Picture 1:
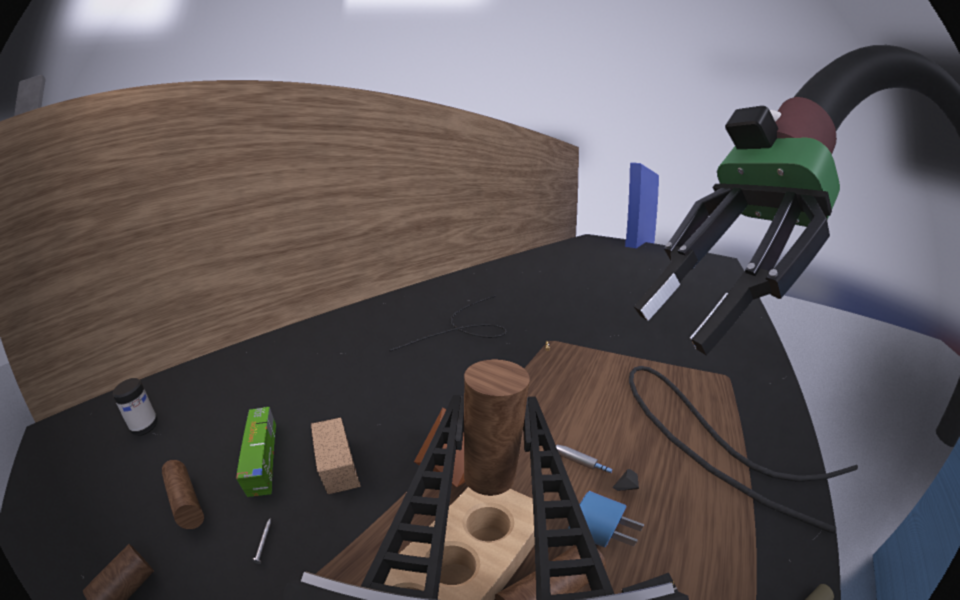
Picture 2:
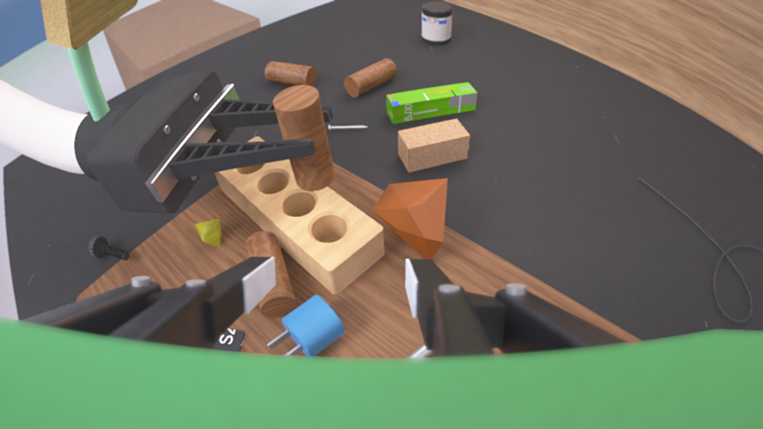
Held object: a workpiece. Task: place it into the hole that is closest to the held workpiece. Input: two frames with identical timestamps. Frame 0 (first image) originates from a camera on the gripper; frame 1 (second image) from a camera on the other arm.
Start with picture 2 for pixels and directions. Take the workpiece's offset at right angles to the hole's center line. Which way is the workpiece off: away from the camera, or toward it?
away
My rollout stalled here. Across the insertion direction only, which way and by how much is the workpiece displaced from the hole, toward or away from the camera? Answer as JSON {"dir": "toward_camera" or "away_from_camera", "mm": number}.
{"dir": "away_from_camera", "mm": 1.3}
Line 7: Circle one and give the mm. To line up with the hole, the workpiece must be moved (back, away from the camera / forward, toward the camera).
Forward, toward the camera, 1.3 mm
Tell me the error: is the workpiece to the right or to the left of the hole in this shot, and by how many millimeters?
To the left, 2.6 millimeters
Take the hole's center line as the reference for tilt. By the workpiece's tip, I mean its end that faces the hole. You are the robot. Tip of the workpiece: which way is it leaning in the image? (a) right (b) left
a
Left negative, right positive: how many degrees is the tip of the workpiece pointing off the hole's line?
2°
